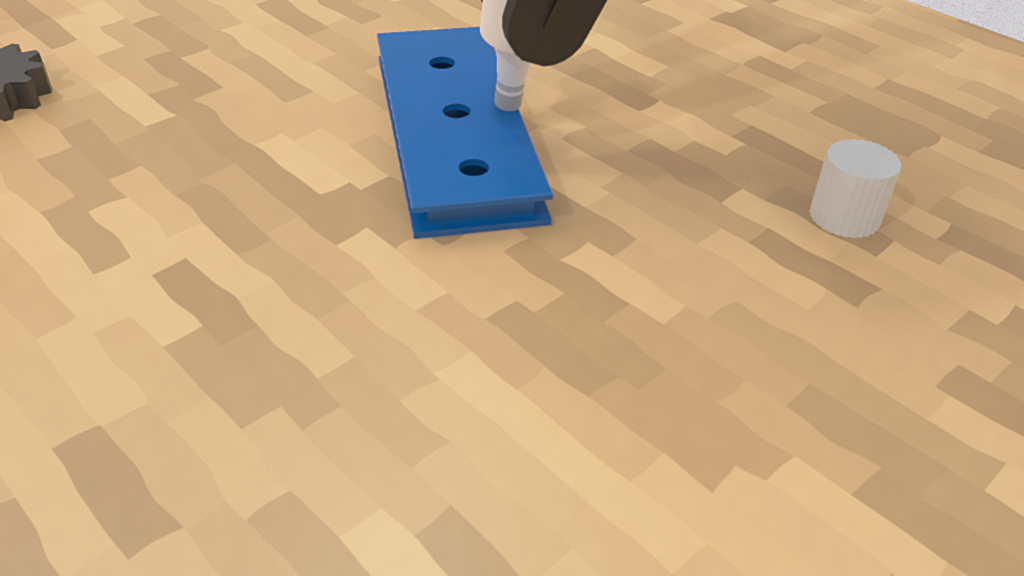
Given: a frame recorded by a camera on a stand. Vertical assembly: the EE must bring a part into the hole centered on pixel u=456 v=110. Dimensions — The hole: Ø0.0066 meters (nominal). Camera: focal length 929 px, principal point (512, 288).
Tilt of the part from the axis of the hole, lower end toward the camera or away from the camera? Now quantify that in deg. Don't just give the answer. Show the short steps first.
Lower end at (507, 103)
10 mm back along its center line: (512, 67)
If it were straight, that would be at (508, 64)
The difference has a component of 2.5 px toward the camera
At about 2.11 px/mm, that's 2.5 / 2.11 = 1.2 mm
Its upper end leans asin(1.2 / 10) = 7° that way, so its lower end points away from the camera
So: away, 7 degrees
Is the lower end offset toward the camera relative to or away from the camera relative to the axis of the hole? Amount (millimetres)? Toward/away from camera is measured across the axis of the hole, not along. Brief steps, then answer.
Lower end at (507, 103), hole at (456, 110)
Gap along the axis ≈ 0.6 mm
Pushed straight in, it lands at (507, 105)
Its miss has a component of 6.2 px away from the camera
Scale that way ≈ 2.2 px/mm
Offset = 6.2 / 2.2 = 2.8 mm
So: away, 2.8 mm
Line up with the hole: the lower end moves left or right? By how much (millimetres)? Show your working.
Lower end at (507, 103), hole at (456, 110)
Gap along the axis ≈ 0.6 mm
Pushed straight in, it lands at (507, 105)
Its miss has a component of 51.1 px right
Scale that way ≈ 4.28 px/mm
Offset = 51.1 / 4.28 = 11.9 mm
So: left, 11.9 mm
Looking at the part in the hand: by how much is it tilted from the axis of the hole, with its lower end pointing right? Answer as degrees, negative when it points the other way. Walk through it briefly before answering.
Lower end at (507, 103)
10 mm back along its center line: (512, 67)
If it were straight, that would be at (508, 64)
The difference has a component of 3.9 px right
At about 4.4 px/mm, that's 3.9 / 4.4 = 0.9 mm
Its upper end leans asin(0.9 / 10) = 5° that way, so its lower end points left
So: -5
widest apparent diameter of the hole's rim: 29 px
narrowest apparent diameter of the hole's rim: 15 px
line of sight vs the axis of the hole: 60 degrees
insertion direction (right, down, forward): [-0.03, 0.75, 0.66]
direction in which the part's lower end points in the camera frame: [-0.12, 0.66, 0.74]
